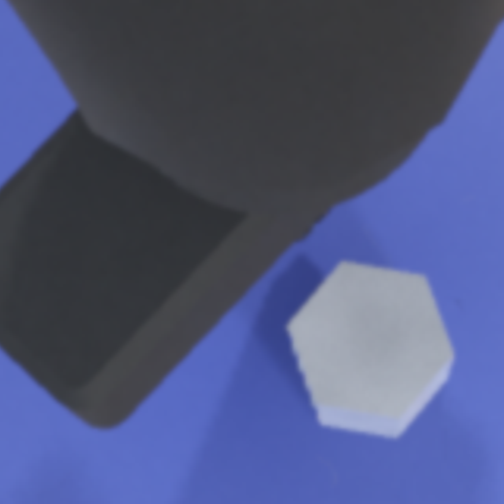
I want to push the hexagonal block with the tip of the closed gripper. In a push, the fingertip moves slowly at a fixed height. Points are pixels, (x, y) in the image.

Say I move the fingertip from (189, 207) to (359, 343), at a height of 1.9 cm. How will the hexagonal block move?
It slides along with almost no turn.
